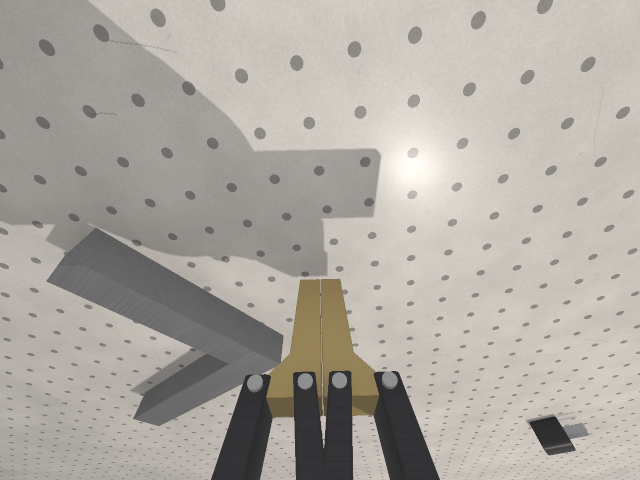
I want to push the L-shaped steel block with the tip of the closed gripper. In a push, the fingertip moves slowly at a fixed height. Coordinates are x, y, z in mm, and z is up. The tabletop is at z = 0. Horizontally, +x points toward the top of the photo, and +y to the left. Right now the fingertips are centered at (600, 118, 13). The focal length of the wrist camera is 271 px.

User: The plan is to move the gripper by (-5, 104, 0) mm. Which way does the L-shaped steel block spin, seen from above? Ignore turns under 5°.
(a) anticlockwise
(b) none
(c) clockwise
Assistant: a

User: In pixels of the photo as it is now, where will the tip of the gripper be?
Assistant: (95, 301)

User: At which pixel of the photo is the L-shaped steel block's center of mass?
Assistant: (192, 355)

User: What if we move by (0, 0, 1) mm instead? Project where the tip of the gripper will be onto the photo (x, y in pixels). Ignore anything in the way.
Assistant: (320, 291)

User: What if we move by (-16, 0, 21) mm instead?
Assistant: (321, 353)

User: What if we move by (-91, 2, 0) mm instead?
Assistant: (317, 384)

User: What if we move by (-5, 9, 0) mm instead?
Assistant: (301, 298)
